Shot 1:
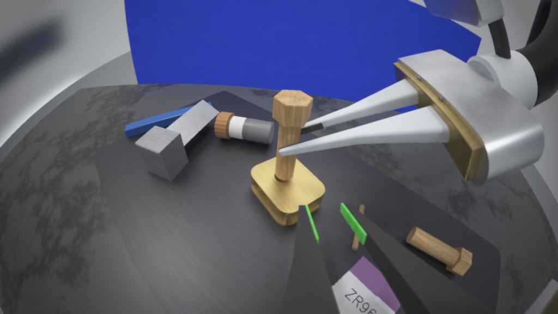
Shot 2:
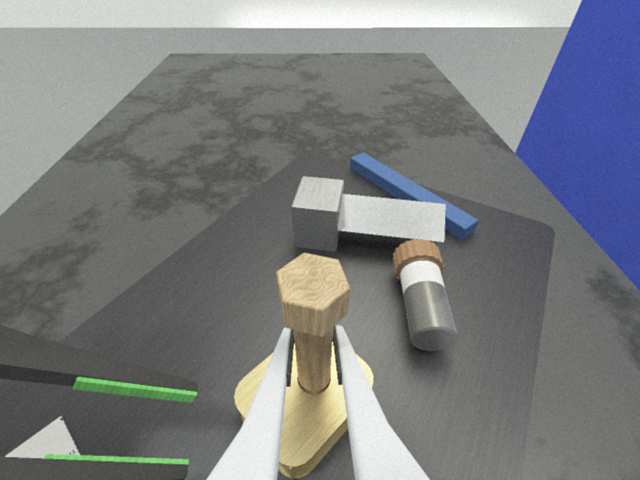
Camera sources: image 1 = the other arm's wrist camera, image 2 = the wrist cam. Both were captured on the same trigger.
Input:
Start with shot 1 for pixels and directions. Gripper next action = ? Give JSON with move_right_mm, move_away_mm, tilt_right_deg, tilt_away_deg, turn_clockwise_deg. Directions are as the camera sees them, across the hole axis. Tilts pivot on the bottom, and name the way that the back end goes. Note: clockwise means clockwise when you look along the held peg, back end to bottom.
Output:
{"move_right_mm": 0.0, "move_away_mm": 0.0, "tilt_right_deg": 0, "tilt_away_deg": 0, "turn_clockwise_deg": 0}
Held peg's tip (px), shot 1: (284, 173)
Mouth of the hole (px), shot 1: (283, 175)
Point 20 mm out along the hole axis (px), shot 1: (285, 159)
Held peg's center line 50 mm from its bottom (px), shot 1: (290, 125)
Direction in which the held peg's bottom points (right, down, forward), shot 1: [-0.07, 0.74, 0.67]
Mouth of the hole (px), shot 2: (314, 377)
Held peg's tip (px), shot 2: (314, 374)
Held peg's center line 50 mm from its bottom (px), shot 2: (313, 316)
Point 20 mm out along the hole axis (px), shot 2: (313, 357)
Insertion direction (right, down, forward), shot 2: [0.00, 0.74, 0.67]
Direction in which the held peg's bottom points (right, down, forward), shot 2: [0.00, 0.74, 0.68]
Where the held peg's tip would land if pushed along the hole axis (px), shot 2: (314, 377)
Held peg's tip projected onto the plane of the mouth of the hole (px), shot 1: (283, 175)
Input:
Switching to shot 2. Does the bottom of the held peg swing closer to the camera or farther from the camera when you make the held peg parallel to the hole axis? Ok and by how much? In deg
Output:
0 degrees
